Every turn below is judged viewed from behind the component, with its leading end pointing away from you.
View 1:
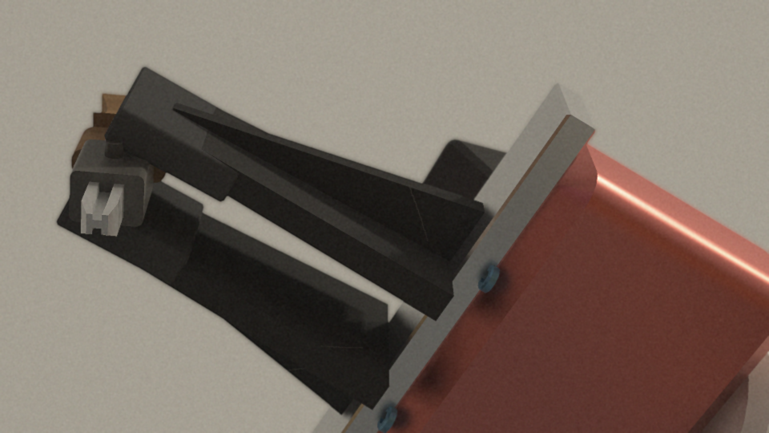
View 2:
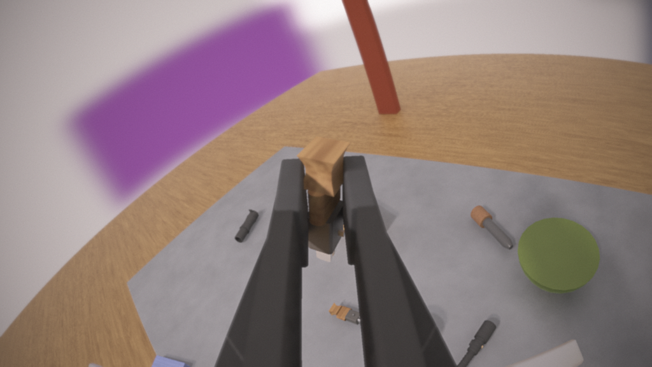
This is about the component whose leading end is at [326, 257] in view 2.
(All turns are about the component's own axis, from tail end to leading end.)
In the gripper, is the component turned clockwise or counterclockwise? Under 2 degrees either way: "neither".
clockwise
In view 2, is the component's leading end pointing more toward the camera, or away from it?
away
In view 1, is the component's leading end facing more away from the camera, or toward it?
toward
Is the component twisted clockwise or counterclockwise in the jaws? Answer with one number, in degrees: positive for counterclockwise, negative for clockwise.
-25
